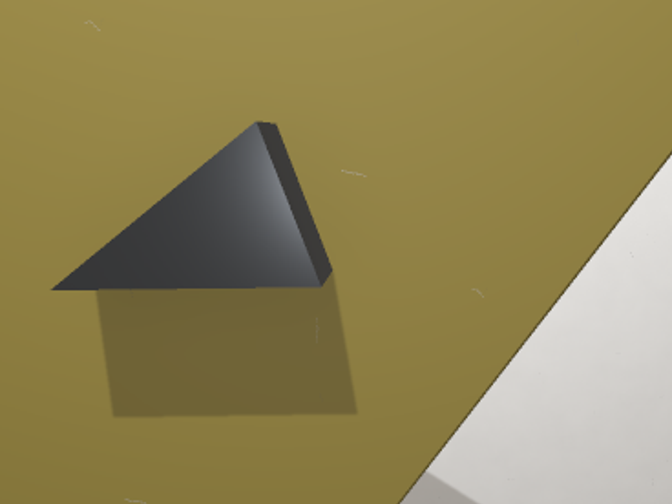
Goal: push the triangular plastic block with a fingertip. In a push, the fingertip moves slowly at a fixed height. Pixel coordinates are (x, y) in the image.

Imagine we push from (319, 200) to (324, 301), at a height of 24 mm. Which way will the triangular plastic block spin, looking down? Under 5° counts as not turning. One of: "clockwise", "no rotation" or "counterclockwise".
clockwise

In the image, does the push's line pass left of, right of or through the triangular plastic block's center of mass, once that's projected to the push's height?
Right of it

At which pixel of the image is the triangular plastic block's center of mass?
(221, 229)
